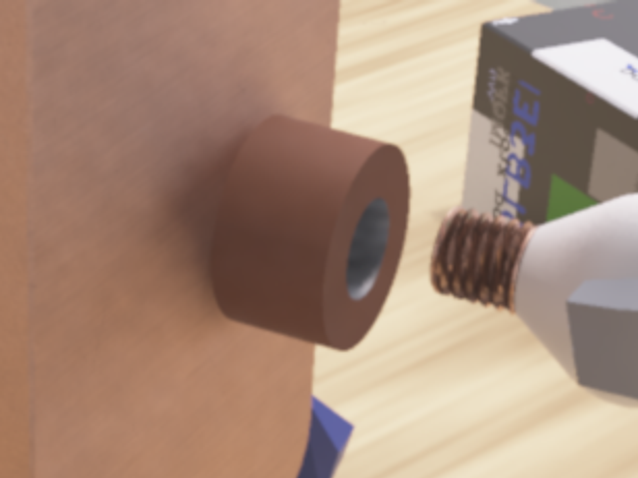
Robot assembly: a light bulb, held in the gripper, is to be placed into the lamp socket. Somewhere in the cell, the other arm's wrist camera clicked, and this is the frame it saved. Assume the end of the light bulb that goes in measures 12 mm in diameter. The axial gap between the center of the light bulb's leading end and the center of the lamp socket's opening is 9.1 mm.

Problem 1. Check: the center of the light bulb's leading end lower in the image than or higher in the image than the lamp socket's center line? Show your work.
Leading end at (446, 249), lamp socket at (367, 248)
Gap along the axis ≈ 9.1 mm
Pushed straight in, it lands at (382, 231)
Its miss has a component of 20.2 px up in the image
Scale that way ≈ 7.86 px/mm
Offset = 20.2 / 7.86 = 2.6 mm
Answer: higher
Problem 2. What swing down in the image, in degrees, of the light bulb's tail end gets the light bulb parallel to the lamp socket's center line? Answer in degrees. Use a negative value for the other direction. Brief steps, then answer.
Leading end at (446, 249)
10 mm back along its center line: (517, 268)
If it were straight, that would be at (517, 268)
The difference has a component of 0.3 px up in the image
At about 7.95 px/mm, that's 0.3 / 7.95 = 0.0 mm
Its tail end leans asin(0.0 / 10) = 0° that way
Answer: 0
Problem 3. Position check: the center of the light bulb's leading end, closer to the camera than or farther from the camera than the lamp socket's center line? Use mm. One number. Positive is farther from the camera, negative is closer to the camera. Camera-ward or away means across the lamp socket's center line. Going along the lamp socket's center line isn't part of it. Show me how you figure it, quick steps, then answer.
Leading end at (446, 249), lamp socket at (367, 248)
Gap along the axis ≈ 9.1 mm
Pushed straight in, it lands at (382, 231)
Its miss has a component of 9.8 px farther from the camera
Scale that way ≈ 2.64 px/mm
Offset = 9.8 / 2.64 = 3.7 mm
Answer: 3.7
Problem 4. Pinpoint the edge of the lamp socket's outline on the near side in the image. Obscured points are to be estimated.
(350, 244)
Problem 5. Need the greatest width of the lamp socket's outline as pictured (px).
104
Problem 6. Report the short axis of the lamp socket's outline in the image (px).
35
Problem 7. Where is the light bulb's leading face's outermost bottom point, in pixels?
(434, 292)
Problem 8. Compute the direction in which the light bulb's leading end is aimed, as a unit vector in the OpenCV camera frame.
[-0.92, -0.30, 0.26]
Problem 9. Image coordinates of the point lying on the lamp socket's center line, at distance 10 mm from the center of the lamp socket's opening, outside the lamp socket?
(438, 268)
